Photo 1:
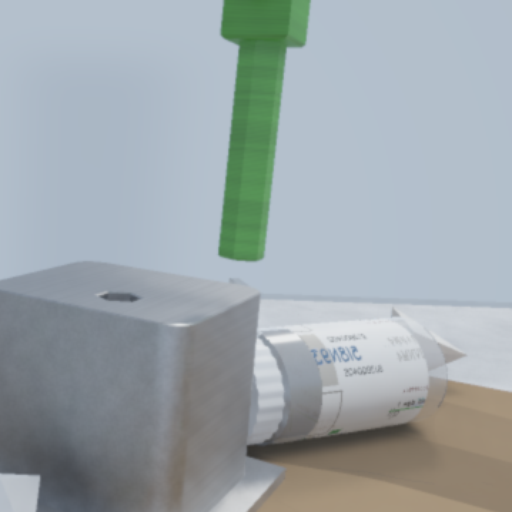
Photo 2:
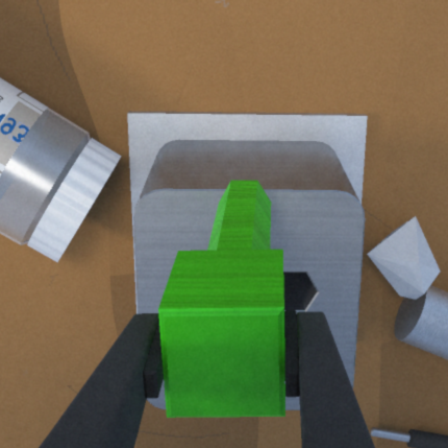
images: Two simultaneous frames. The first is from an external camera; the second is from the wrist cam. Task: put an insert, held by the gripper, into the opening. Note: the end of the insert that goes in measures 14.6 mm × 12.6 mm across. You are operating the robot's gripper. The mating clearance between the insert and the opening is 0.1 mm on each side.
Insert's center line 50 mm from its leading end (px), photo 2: (236, 266)

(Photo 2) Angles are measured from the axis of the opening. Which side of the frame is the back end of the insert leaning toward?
Left

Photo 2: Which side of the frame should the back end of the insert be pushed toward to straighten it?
Right

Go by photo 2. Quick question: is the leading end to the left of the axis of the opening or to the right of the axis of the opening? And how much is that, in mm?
Left, 11.3 mm

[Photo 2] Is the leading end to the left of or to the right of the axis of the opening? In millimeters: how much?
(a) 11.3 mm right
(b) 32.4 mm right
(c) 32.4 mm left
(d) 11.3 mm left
d
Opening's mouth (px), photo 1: (119, 296)
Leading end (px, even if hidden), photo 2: (245, 201)

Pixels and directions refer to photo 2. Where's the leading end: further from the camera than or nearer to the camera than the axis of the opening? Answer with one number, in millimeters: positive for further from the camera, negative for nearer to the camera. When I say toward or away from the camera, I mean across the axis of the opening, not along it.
-35.5

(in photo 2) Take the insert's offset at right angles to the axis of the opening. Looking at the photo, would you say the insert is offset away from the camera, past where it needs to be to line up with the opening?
No
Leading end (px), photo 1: (240, 258)
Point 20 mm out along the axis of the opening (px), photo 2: (298, 319)
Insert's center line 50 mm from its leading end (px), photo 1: (257, 98)
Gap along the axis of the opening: 15.3 mm
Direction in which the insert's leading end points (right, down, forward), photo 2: [0.02, -0.37, 0.93]
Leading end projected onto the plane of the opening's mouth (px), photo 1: (236, 305)
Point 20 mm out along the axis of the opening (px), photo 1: (123, 235)
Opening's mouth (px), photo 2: (293, 292)
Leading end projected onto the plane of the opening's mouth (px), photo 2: (244, 186)

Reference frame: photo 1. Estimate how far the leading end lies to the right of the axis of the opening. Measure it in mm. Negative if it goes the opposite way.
37.3

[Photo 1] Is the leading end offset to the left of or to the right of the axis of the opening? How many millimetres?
Right, 37.3 mm
